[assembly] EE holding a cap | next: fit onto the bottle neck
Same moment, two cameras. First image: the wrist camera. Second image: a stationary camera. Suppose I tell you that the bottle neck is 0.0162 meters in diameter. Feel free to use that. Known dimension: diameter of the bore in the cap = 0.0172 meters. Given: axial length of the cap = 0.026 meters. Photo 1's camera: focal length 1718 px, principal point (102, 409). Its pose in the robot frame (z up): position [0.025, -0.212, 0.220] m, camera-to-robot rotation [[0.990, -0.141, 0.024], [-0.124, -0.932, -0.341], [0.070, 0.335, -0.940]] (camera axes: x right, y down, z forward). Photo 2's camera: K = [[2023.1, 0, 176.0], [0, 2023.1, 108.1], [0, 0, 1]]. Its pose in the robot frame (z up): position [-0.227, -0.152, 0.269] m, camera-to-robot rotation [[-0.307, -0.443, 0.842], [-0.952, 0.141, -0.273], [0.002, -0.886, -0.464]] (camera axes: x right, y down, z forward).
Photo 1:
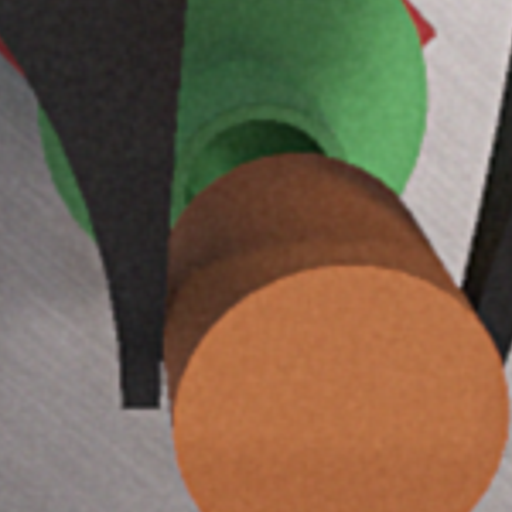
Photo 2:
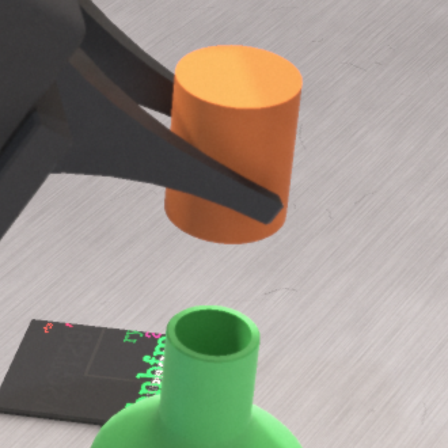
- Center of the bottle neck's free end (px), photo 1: (260, 194)
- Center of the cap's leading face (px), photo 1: (292, 286)
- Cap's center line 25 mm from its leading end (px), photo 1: (340, 422)
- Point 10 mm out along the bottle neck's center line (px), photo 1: (272, 228)
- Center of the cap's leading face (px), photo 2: (225, 210)
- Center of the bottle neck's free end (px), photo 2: (213, 332)
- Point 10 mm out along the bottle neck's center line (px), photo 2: (218, 284)
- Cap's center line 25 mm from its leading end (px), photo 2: (238, 78)
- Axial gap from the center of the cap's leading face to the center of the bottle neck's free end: 25 mm
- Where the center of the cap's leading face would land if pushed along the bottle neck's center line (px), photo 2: (212, 332)
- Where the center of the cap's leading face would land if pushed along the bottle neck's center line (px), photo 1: (261, 193)

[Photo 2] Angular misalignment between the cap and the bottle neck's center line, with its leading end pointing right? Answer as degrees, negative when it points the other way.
0

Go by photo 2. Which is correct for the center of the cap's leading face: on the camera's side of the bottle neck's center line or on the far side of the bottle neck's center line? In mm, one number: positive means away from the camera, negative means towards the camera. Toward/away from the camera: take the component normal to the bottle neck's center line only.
0

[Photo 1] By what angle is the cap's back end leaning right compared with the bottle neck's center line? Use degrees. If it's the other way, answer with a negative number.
0

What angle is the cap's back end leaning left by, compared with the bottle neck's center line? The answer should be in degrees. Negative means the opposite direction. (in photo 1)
0

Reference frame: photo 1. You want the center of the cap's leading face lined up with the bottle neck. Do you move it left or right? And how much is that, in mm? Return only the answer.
0 mm

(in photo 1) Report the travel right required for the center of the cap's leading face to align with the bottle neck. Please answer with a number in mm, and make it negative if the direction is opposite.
0
